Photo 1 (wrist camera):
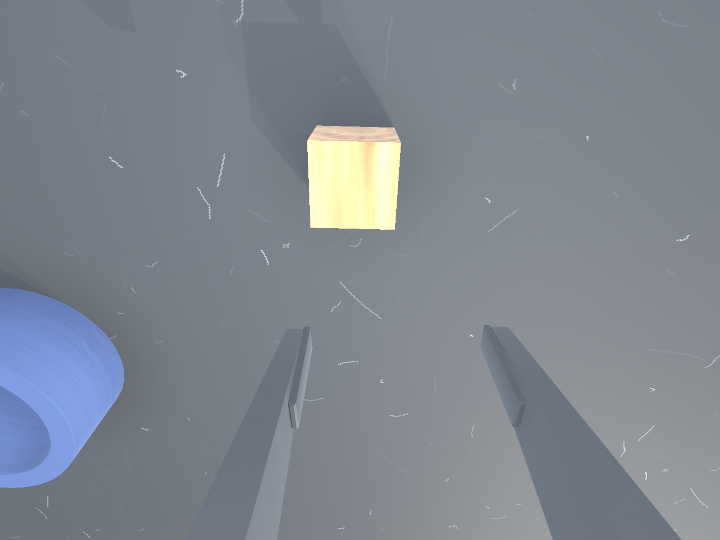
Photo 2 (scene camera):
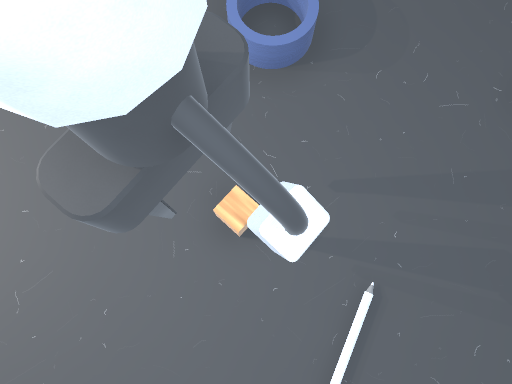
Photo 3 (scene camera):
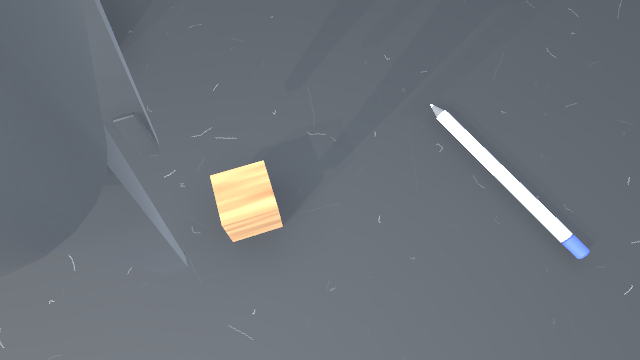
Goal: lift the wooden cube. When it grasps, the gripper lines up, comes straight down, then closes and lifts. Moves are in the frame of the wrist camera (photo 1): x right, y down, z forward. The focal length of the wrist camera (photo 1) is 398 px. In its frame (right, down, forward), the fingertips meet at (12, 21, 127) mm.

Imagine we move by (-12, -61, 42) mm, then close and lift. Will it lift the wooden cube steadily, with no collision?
Yes.
